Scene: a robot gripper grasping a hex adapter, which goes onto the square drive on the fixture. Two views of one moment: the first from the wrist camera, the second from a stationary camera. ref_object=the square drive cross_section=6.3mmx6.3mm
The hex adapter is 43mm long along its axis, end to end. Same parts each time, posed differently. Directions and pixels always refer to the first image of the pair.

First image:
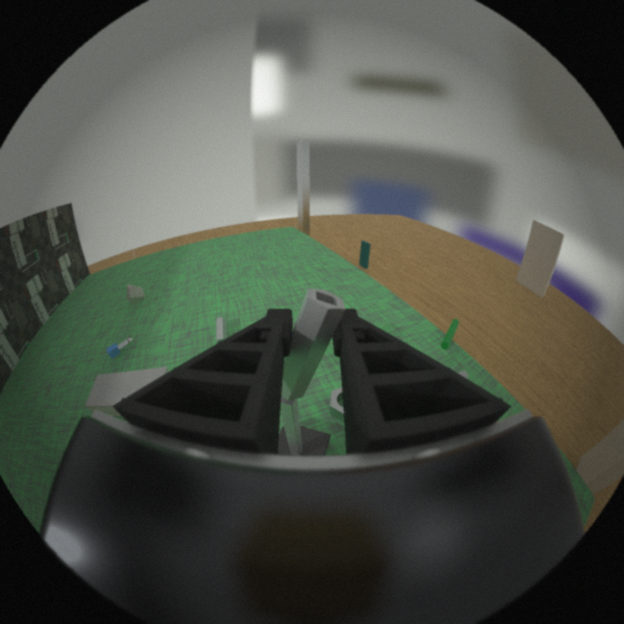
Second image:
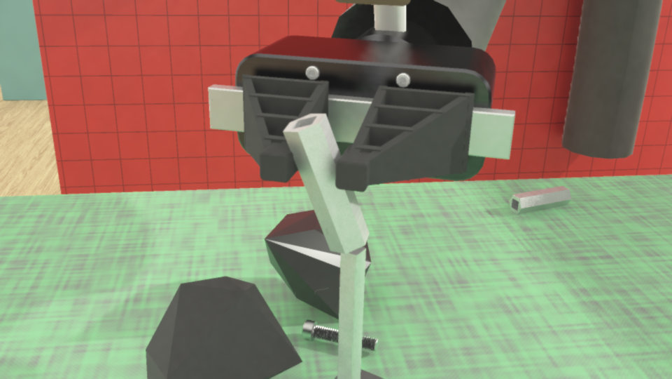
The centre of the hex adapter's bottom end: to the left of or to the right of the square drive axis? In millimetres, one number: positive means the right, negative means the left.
1
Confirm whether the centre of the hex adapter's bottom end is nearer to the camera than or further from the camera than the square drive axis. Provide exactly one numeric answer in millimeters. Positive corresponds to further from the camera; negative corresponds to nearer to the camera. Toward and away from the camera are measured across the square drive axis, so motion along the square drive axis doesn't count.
2

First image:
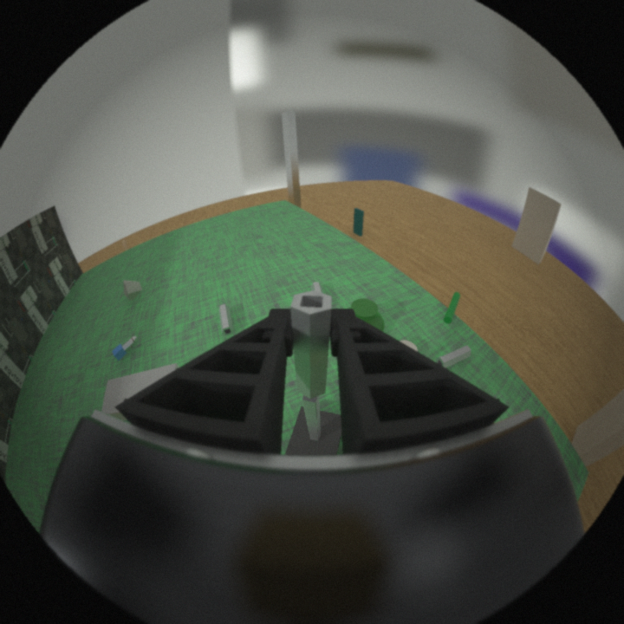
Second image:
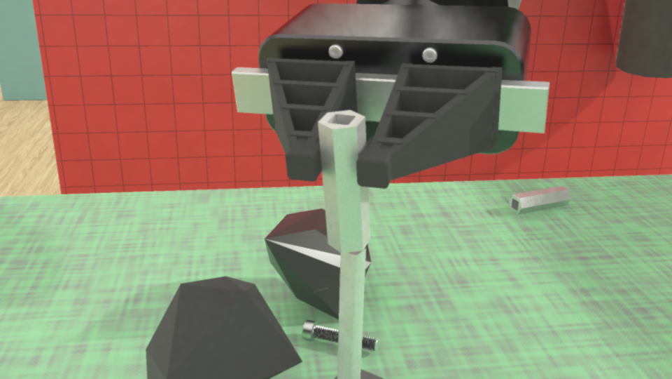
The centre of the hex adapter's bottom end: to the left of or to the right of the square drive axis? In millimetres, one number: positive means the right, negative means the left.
1
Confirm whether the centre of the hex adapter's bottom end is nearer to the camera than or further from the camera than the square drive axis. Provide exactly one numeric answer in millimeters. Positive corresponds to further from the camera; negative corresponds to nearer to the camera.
3
